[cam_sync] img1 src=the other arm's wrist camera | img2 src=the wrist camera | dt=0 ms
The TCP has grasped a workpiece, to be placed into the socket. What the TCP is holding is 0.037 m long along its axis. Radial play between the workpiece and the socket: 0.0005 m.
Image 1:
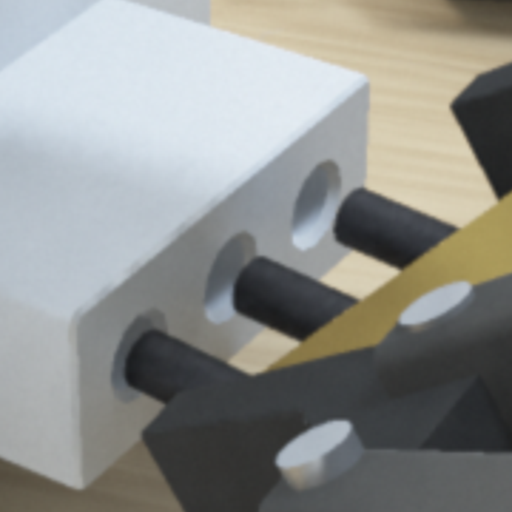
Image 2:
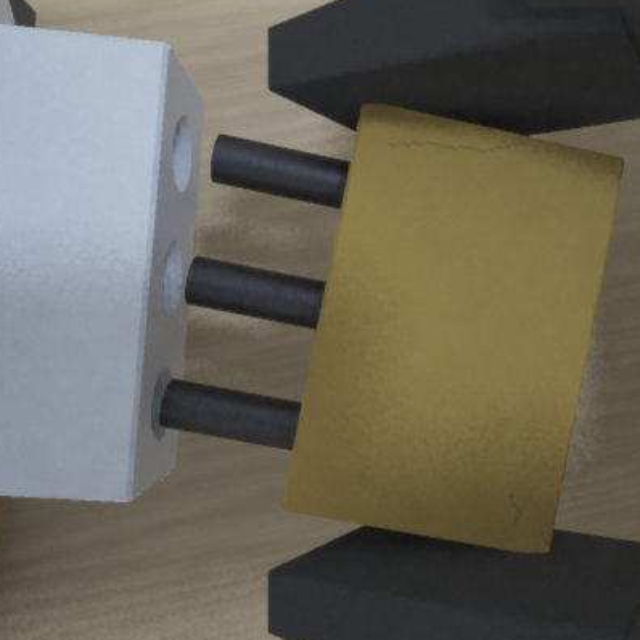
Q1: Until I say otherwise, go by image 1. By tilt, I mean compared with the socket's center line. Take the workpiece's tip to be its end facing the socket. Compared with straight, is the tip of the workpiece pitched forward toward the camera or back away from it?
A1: The tip is pitched back away from the camera.
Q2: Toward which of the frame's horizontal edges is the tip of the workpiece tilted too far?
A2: Toward the top edge
